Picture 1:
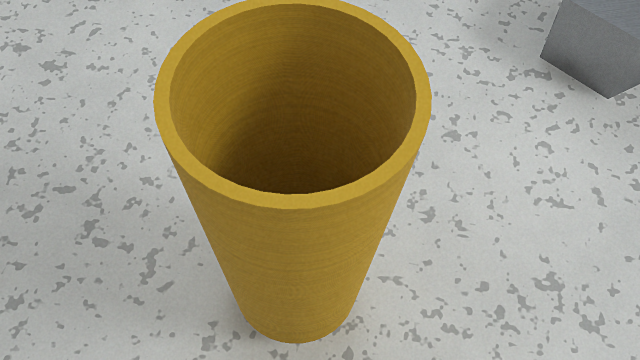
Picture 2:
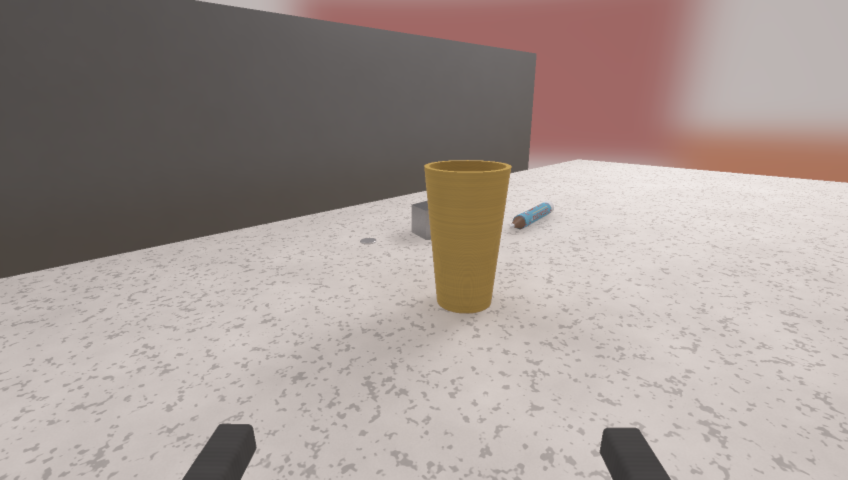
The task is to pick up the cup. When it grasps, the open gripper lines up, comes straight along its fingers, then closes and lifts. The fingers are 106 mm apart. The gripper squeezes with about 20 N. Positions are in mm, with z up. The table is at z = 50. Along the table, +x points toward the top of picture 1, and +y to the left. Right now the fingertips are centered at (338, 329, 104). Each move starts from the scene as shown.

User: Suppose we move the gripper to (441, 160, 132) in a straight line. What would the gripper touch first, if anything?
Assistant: Nothing

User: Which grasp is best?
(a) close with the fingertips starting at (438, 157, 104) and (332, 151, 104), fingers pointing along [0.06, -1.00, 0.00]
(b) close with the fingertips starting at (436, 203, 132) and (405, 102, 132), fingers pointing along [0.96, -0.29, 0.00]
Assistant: (b)

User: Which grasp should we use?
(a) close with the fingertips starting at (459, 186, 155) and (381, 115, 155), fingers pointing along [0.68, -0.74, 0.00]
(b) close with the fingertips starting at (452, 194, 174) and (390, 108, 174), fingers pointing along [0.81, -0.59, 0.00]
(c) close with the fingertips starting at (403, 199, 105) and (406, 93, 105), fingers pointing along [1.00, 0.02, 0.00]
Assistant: (a)

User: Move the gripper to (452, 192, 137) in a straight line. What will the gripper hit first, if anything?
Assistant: The cup

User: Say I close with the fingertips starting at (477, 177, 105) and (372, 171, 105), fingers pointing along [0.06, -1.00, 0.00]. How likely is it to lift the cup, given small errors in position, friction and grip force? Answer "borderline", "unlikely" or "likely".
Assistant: unlikely

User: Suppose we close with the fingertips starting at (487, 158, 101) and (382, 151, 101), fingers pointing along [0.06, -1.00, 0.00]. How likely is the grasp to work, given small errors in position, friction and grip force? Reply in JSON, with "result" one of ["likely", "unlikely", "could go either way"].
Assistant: {"result": "likely"}

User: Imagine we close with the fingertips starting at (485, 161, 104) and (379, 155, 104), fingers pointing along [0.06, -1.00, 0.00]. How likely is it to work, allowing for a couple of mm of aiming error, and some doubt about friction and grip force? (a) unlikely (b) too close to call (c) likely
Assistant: c
